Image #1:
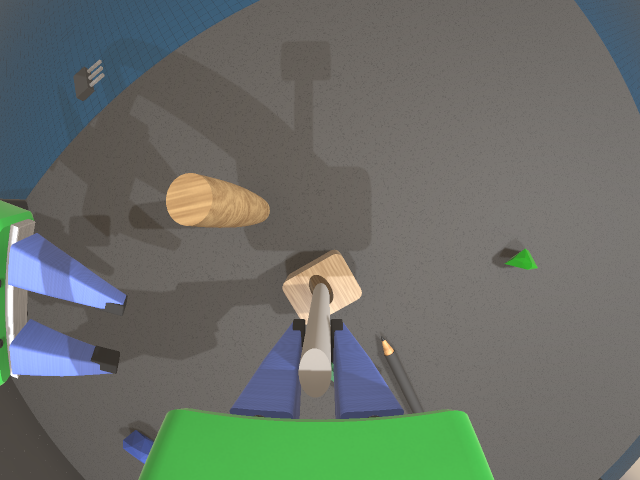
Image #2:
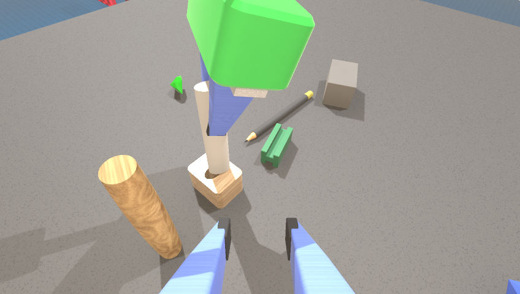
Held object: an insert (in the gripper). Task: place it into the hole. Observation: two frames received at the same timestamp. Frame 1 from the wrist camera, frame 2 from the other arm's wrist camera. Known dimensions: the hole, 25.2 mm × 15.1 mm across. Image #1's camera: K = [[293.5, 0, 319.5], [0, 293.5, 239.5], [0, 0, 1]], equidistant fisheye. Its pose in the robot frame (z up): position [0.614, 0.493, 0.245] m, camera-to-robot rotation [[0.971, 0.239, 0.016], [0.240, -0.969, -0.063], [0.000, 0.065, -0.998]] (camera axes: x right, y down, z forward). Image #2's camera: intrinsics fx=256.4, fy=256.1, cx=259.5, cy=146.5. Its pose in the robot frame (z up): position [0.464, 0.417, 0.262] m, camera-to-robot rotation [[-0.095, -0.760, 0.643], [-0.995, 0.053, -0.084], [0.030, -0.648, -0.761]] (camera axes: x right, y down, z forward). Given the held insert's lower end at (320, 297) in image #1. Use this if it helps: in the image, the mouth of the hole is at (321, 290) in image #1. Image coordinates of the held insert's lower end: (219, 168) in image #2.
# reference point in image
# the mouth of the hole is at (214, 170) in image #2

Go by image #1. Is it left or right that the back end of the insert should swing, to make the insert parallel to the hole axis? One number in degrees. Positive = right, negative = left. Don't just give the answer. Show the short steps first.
Leading end at (320, 297)
50 mm back along its center line: (319, 321)
If it were straight, that would be at (321, 320)
The difference has a component of 2.1 px left
At about 1.75 px/mm, that's 2.1 / 1.75 = 1.2 mm
Its back end leans asin(1.2 / 50) = 1° that way, so its leading end points right
=> 1
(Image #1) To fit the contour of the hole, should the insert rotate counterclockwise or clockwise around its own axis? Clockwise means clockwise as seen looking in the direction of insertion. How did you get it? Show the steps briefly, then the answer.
Across its leading end, its midline runs from (312, 297) to (329, 297)
Matched to the hole, that would run from (313, 301) to (328, 293)
So it's rolled about 30° clockwise
=> counterclockwise
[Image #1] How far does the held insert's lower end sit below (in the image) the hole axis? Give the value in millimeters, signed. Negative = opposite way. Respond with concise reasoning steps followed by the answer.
Leading end at (320, 297), hole at (321, 290)
Gap along the axis ≈ 1.6 mm
Pushed straight in, it lands at (320, 297)
Its miss has a component of 7.3 px down in the image
Scale that way ≈ 1.3 px/mm
Offset = 7.3 / 1.3 = 5.6 mm
=> 5.6
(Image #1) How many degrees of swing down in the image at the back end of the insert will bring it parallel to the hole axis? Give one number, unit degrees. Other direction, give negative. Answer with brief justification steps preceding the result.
Leading end at (320, 297)
50 mm back along its center line: (319, 321)
If it were straight, that would be at (321, 320)
The difference has a component of 1.0 px down in the image
At about 1.62 px/mm, that's 1.0 / 1.62 = 0.6 mm
Its back end leans asin(0.6 / 50) = 1° that way, so its leading end points up in the image
=> -1
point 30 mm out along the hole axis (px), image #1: (321, 300)
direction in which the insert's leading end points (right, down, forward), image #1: [0.02, -0.08, 1.00]
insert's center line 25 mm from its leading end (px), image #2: (217, 154)
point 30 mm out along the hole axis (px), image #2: (211, 153)
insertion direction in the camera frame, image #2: [-0.03, 0.65, 0.76]
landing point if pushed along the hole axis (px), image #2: (219, 169)
